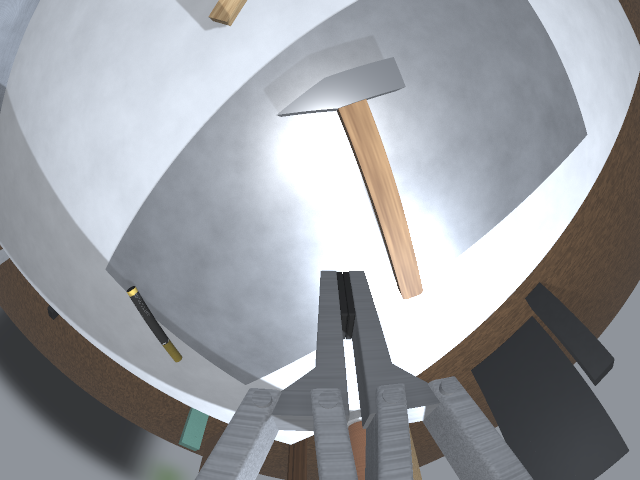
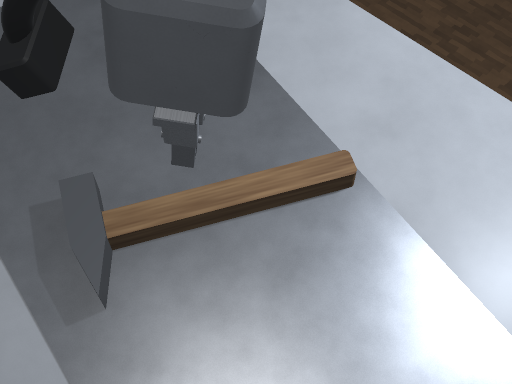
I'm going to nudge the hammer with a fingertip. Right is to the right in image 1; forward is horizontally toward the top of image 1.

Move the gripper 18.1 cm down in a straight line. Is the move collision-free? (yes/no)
no
